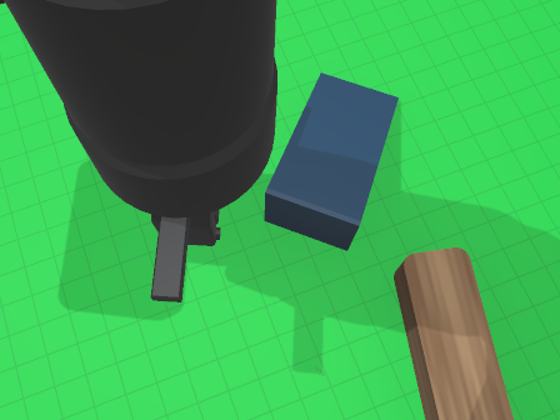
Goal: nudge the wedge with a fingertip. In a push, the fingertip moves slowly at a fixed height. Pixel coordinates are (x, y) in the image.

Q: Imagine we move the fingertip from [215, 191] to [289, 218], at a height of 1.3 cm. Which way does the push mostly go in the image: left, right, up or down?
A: right

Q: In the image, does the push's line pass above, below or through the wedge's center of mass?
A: Below it

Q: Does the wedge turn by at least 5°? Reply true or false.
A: true
